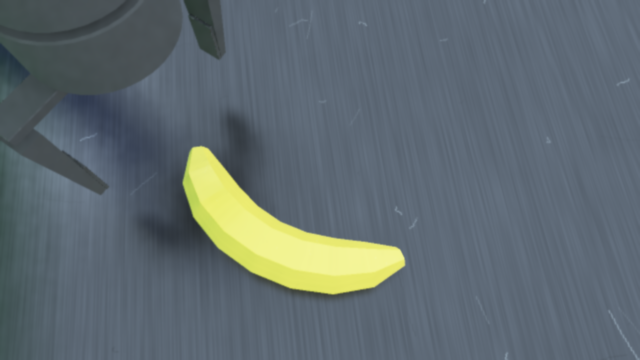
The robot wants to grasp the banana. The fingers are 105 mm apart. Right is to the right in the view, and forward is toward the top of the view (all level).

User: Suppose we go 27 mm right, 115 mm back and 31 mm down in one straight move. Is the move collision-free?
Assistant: No
